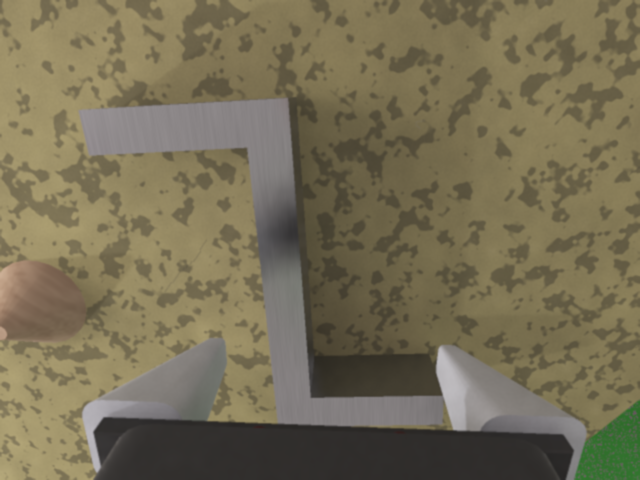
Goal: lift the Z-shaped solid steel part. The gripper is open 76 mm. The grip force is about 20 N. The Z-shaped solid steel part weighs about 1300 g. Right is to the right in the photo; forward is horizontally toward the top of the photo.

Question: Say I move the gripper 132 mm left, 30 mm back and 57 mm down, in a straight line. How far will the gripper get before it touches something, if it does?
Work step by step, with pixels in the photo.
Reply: Path of the gripper's tip: (330, 355) to (81, 333)
Height above the table: 70 mm to 13 mm
After 121 mm, a finger hits the cone at (23, 325).
Answer: About 121 mm
